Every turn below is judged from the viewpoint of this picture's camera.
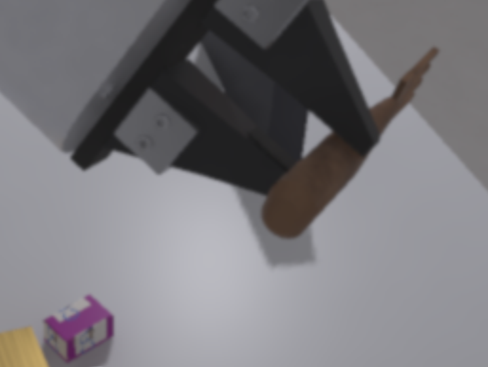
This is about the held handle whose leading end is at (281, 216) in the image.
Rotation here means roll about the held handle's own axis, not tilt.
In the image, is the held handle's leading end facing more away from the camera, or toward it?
toward
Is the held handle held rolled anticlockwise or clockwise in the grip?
anticlockwise
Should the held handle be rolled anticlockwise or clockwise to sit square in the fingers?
clockwise
